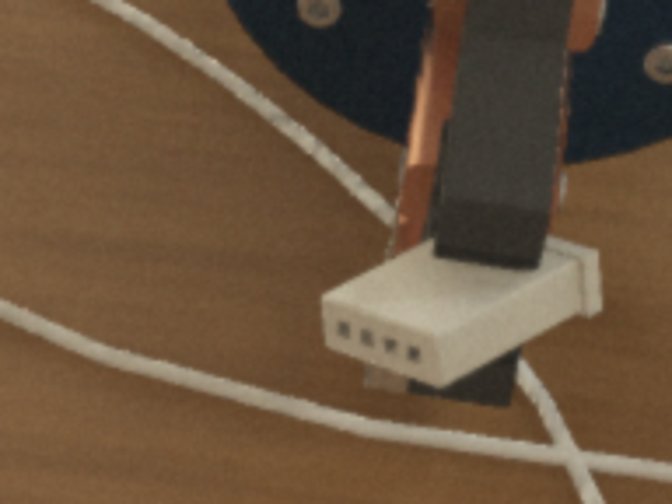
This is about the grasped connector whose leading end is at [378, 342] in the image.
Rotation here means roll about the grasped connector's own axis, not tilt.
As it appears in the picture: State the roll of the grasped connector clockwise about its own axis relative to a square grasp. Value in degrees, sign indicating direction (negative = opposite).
-18

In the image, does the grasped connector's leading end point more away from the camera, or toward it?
toward

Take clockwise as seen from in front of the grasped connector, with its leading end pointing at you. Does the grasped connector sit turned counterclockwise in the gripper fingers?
yes
